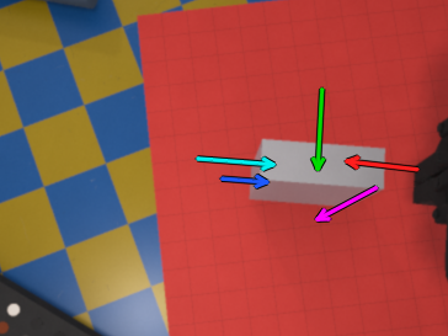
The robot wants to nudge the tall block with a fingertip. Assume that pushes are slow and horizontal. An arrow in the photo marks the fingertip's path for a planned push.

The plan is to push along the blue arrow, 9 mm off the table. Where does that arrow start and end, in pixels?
From (222, 178) to (266, 182)

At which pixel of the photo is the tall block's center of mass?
(309, 176)

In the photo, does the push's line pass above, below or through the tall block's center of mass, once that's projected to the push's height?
Through it

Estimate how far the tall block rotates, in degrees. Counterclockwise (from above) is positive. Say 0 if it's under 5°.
0
